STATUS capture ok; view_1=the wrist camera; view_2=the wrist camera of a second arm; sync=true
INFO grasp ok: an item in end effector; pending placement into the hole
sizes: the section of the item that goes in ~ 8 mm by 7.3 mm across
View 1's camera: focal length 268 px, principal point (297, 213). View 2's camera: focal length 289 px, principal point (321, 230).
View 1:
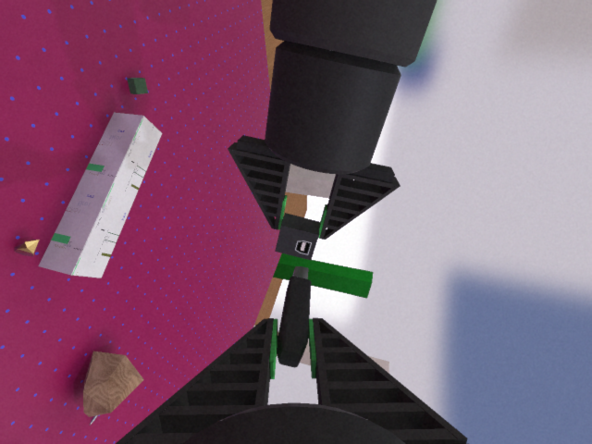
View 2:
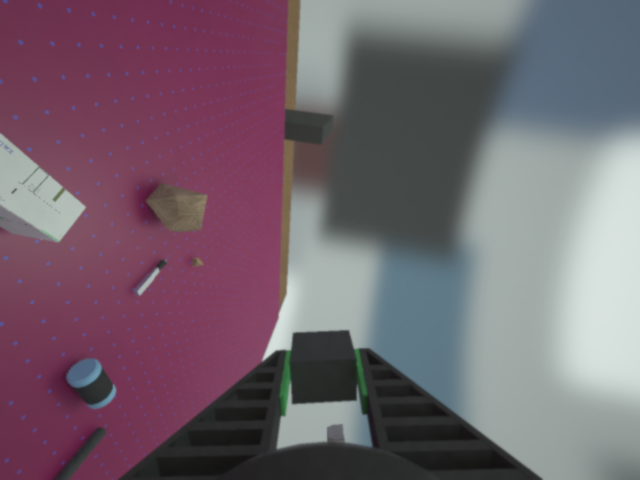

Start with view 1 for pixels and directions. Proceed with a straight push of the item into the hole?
Yes. It's lined up and straight, so push it straight in.
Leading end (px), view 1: (300, 271)
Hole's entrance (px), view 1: (303, 247)
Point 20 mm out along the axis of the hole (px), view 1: (300, 266)
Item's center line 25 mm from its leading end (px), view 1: (296, 304)
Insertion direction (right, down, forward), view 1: [0.09, -0.43, 0.90]
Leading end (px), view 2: (335, 431)
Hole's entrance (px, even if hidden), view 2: (333, 380)
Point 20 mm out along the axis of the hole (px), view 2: (334, 421)
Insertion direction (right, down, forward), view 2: [-0.02, -0.98, -0.19]
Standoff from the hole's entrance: 25 mm
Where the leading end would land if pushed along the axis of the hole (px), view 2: (334, 381)
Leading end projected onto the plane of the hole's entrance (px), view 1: (303, 247)
